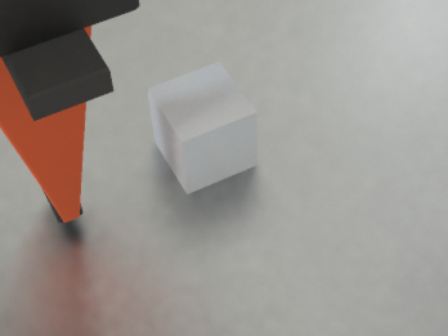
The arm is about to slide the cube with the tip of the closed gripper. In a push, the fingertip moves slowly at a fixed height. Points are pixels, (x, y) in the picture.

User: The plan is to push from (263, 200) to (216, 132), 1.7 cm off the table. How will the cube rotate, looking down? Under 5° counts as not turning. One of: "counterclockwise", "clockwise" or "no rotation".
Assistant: no rotation
